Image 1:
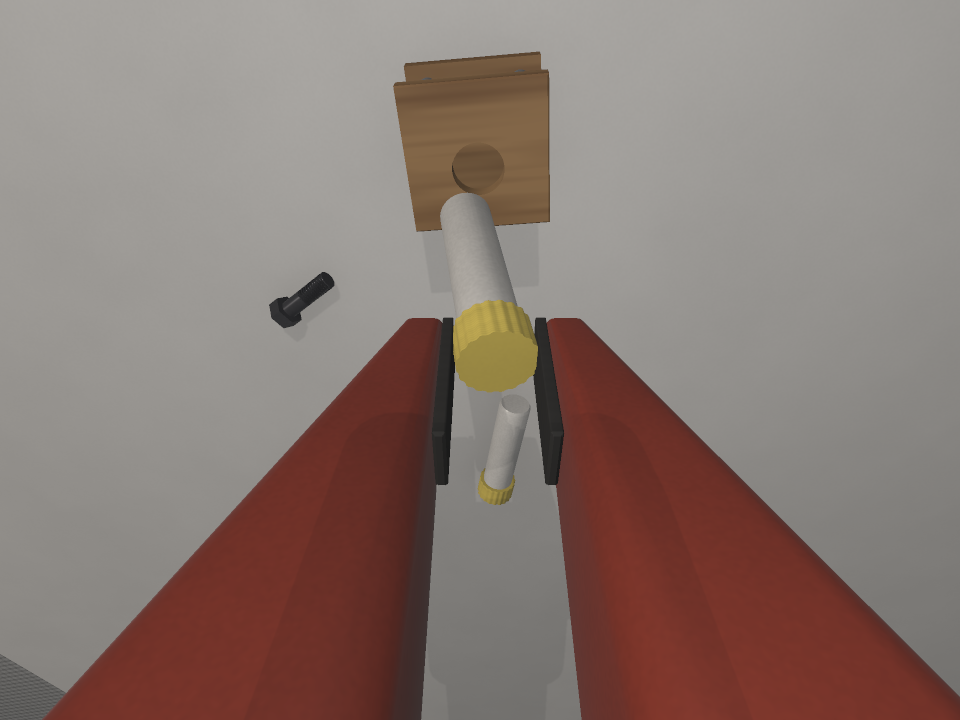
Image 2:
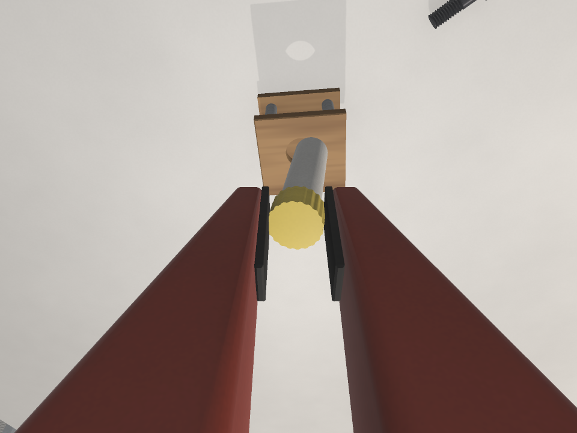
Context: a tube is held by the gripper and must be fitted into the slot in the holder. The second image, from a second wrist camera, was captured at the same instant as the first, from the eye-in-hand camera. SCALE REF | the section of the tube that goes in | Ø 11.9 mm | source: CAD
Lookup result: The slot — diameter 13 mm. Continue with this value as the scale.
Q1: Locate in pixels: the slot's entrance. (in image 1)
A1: (478, 169)
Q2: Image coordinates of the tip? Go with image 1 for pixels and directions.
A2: (464, 213)
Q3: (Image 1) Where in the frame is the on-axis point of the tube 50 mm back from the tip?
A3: (497, 359)
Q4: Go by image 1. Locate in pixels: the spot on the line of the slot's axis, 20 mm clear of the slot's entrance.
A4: (477, 201)
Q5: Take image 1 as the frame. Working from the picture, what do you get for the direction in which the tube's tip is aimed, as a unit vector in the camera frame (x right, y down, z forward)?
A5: [-0.14, -0.69, 0.71]
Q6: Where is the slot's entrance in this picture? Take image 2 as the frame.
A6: (301, 152)
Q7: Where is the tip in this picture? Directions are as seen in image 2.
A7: (311, 151)
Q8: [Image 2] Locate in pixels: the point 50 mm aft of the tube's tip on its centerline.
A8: (295, 224)
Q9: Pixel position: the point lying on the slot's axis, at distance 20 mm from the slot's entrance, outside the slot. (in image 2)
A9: (303, 179)
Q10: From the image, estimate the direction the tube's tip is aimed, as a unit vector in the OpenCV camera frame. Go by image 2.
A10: [0.14, -0.52, 0.84]
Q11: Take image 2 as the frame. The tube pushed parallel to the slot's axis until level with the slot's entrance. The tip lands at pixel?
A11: (310, 137)
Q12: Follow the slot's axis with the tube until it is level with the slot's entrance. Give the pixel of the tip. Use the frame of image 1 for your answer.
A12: (465, 195)
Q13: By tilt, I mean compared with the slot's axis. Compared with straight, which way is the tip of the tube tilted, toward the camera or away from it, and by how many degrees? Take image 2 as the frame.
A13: Away from the camera, 7°
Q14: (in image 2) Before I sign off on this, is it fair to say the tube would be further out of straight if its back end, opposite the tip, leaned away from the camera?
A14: No
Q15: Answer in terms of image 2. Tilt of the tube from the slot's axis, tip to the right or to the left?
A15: Right
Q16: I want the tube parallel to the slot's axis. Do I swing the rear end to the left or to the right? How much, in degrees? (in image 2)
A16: Right, 7°
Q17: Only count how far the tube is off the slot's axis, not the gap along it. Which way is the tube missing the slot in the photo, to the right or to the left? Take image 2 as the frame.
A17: It's missing it to the right.
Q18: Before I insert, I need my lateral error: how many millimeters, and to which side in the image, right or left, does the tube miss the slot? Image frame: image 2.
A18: 3.8 mm, right
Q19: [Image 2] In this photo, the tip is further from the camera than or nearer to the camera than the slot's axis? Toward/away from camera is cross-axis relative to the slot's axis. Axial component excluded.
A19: Nearer
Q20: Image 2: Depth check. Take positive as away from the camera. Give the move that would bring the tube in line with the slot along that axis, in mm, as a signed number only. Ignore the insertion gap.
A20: +6.3
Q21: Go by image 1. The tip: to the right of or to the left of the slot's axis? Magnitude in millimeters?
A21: Left, 2.8 mm
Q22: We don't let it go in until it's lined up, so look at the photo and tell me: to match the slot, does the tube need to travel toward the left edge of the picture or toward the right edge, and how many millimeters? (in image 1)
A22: Toward the right edge, 2.8 mm
